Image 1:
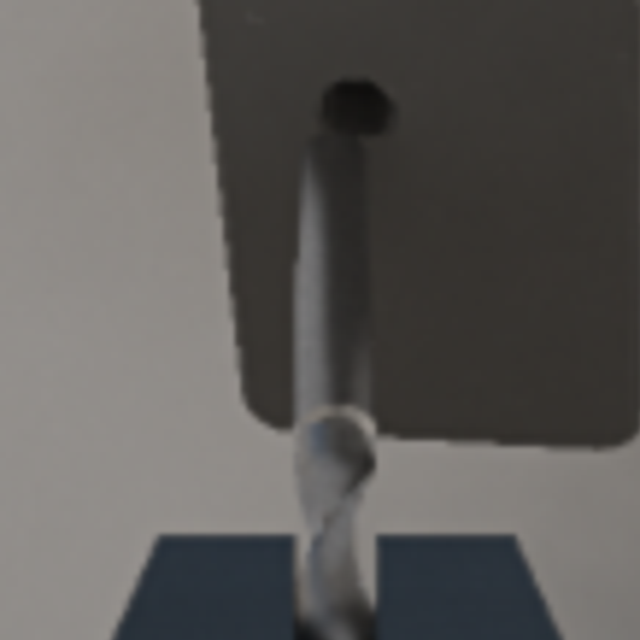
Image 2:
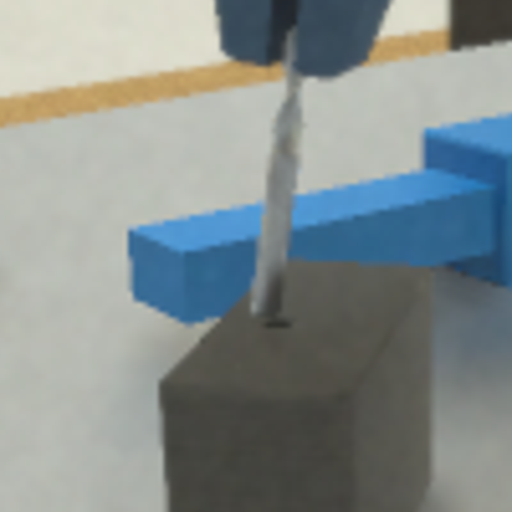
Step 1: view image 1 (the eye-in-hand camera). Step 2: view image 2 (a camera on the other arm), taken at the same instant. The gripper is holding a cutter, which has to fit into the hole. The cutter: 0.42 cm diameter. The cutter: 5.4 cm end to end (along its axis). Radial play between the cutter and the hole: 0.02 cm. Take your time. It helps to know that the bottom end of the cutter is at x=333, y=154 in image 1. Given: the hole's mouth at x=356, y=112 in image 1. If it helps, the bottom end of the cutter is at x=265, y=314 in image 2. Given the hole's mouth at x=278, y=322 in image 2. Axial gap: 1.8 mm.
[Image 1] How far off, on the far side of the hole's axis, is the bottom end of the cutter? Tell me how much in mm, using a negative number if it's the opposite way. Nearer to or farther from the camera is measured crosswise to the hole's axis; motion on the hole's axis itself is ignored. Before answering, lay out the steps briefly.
Image 1: leading end at x=333, y=154, hole at x=356, y=112
Image 2: leading end at x=265, y=314, hole at x=278, y=322
Let g be the gap along the axis, d the offset away from image 1's camera, and s the offset to the right in image 1
s ≈ -0.7 mm
In image 1 it looks 2.8 mm out along the axis: 0.61 g + 0.79 d = 2.8
In image 2 it looks 1.2 mm out along the axis: 0.95 g - 0.27 d - 0.17 s = 1.2
Solving: g = 1.8 mm, d = 2.2 mm
Final answer: 2.2
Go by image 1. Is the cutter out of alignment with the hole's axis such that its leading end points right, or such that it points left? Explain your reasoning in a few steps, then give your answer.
Leading end at x=333, y=154
30 mm back along its center line: x=335, y=522
If it were straight, that would be at x=240, y=528
The difference has a component of 90.6 px right
At about 20.29 px/mm, that's 90.6 / 20.29 = 4.5 mm
Its tail end leans asin(4.5 / 30) = 9° that way, so its leading end points left
Final answer: Left
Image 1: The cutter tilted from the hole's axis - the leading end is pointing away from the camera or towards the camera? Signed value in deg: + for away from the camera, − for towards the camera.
3
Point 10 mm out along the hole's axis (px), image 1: x=331, y=216
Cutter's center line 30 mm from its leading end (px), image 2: x=290, y=108
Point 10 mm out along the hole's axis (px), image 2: x=275, y=255
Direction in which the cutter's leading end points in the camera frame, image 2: [-0.14, 0.91, 0.39]
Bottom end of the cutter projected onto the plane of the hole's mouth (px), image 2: x=265, y=325
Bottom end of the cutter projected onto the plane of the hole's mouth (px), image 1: x=338, y=137
